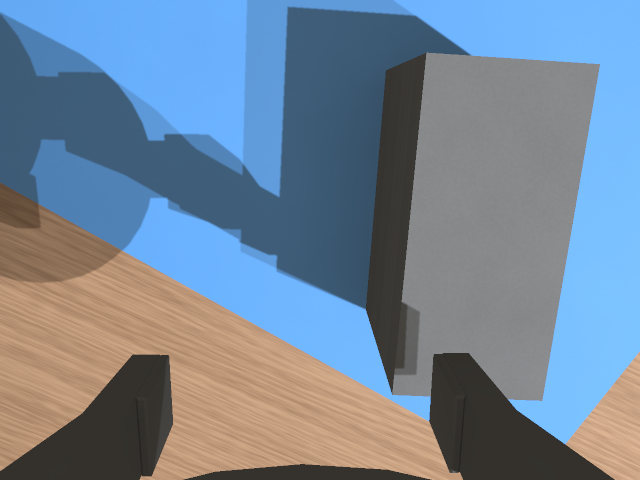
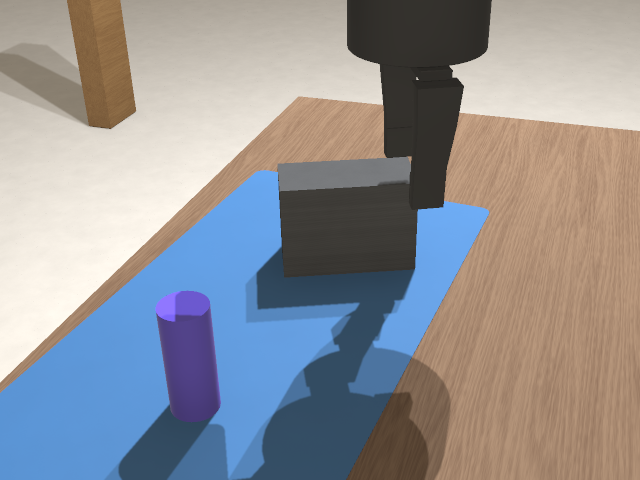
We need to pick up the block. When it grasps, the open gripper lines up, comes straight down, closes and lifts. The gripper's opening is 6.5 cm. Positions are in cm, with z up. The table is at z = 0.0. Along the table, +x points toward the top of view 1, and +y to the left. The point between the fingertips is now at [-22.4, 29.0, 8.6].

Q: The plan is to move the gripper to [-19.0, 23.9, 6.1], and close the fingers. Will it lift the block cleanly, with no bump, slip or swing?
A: Yes.
